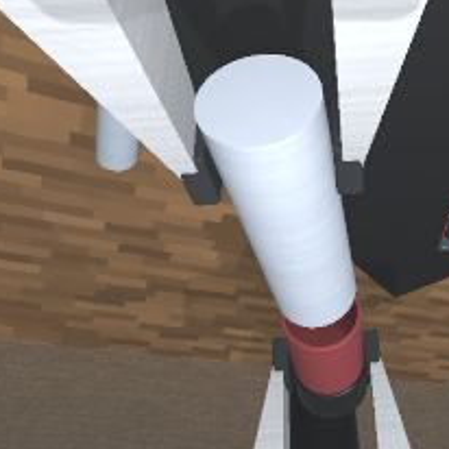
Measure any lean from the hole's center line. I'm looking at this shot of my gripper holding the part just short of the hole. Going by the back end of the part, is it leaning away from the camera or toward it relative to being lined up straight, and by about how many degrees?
Toward the camera, 3°
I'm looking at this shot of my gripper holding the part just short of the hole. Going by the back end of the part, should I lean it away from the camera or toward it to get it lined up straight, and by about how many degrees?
Away from the camera, 3°
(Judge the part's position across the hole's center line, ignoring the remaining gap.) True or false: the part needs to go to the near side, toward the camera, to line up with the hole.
False
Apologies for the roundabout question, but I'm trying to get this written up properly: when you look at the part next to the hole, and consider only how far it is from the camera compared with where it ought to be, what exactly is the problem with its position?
It's too close to the camera
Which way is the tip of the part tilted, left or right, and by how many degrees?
Right, 3 degrees
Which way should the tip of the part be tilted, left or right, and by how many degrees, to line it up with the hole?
Left, 3 degrees
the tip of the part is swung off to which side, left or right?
right
